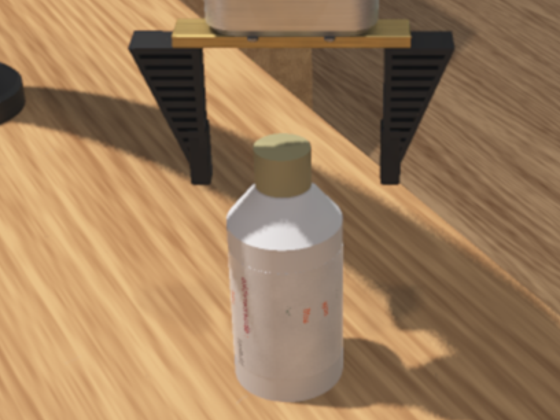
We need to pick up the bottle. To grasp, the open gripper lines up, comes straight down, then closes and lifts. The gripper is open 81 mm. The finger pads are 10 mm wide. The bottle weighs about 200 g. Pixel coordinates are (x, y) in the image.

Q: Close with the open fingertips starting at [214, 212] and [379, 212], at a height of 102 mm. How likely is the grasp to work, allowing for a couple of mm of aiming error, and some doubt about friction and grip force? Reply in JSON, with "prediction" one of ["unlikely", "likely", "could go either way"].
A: {"prediction": "could go either way"}
